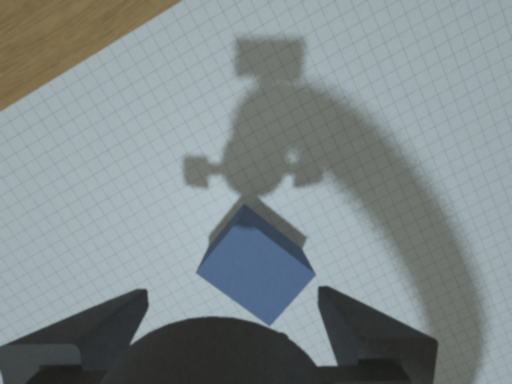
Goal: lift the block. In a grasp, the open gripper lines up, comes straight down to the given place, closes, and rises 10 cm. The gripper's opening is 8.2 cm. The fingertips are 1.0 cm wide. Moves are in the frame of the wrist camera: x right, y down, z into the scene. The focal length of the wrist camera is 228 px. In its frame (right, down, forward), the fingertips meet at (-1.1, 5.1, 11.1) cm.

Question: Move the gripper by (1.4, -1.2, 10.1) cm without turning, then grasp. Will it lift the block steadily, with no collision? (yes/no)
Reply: no

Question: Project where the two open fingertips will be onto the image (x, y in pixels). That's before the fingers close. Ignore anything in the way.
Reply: (215, 234) and (303, 233)
